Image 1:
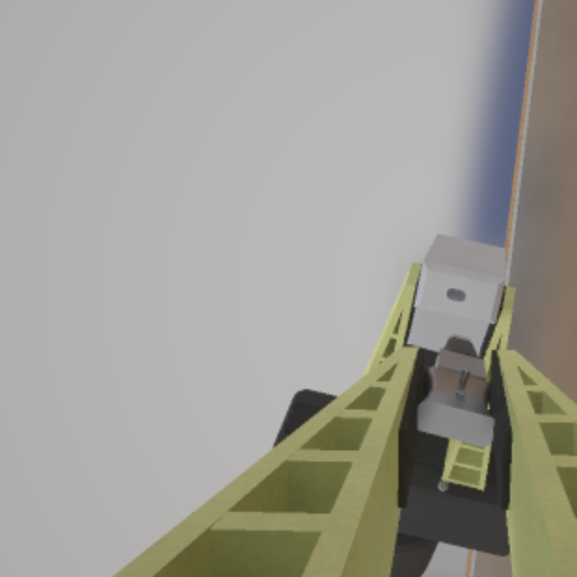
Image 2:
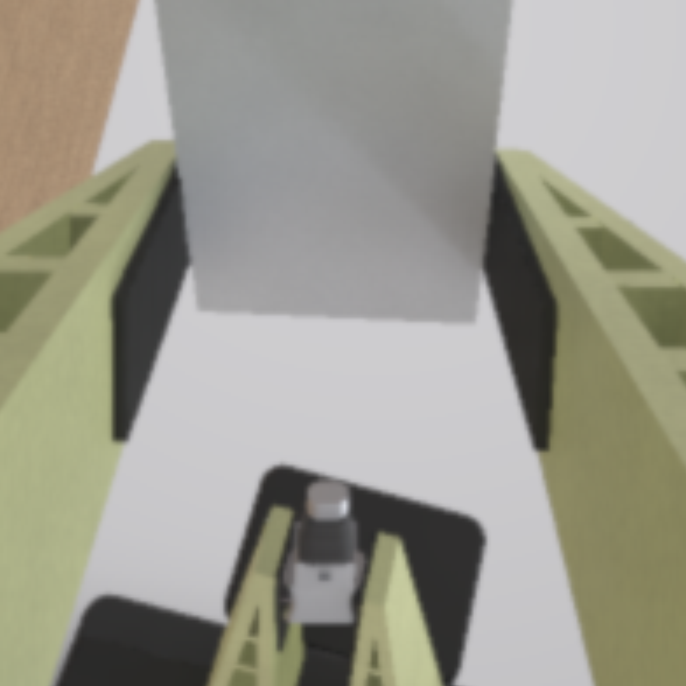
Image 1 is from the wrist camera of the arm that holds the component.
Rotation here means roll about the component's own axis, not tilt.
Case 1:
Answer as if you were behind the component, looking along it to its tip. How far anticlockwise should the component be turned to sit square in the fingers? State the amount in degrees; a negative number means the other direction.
14
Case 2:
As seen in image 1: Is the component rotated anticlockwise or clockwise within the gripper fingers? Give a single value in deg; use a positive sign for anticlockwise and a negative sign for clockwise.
-14
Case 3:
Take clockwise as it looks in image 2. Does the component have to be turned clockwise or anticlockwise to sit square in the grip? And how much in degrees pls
14° clockwise
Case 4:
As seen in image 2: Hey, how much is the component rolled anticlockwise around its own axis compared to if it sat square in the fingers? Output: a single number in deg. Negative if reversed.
14
